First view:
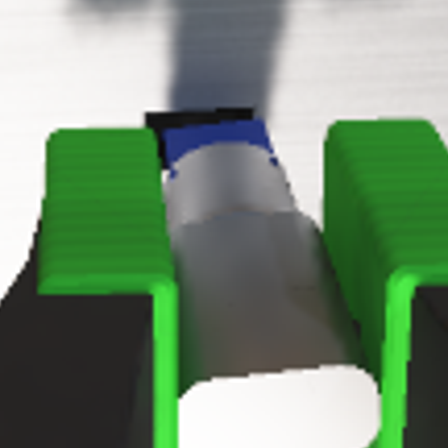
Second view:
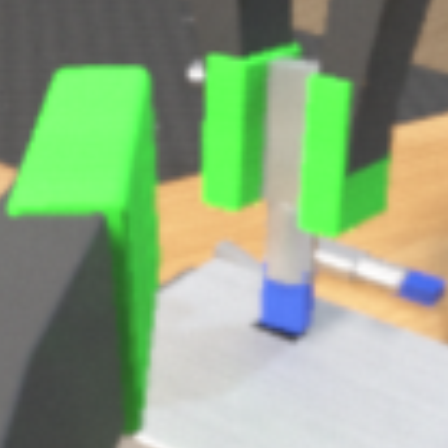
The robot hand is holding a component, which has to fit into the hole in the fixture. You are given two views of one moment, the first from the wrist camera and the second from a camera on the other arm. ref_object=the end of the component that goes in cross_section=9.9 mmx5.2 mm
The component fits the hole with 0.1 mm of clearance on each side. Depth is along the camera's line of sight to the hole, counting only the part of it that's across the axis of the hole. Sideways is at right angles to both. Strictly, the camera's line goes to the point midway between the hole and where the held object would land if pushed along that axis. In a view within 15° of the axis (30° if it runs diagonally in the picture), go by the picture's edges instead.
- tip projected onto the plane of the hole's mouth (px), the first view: (212, 139)
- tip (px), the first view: (215, 147)
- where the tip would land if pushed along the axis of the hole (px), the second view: (285, 331)
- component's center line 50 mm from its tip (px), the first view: (269, 379)
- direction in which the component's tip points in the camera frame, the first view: [-0.02, -0.43, 0.90]
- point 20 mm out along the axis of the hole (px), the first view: (231, 230)
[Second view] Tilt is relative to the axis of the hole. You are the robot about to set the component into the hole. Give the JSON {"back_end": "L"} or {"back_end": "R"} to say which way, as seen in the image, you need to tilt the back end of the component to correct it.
{"back_end": "R"}
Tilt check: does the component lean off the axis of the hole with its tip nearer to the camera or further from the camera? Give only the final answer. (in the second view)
nearer
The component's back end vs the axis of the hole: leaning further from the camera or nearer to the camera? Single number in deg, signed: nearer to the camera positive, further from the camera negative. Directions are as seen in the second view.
-7
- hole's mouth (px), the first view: (198, 139)
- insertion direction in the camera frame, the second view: [-0.08, 0.89, 0.45]
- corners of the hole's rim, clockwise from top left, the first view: (148, 117), (248, 112), (247, 161), (148, 167)
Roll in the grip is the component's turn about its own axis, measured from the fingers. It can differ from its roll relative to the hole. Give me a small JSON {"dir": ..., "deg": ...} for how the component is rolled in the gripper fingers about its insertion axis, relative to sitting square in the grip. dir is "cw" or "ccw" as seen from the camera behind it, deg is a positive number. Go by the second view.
{"dir": "ccw", "deg": 5}
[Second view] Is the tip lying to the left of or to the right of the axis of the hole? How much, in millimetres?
right, 1.2 mm
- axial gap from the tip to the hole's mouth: 1.8 mm
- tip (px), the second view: (285, 323)
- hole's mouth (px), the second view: (279, 328)
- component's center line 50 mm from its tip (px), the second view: (301, 93)
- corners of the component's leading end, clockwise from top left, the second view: (260, 322), (271, 314), (310, 324), (300, 332)
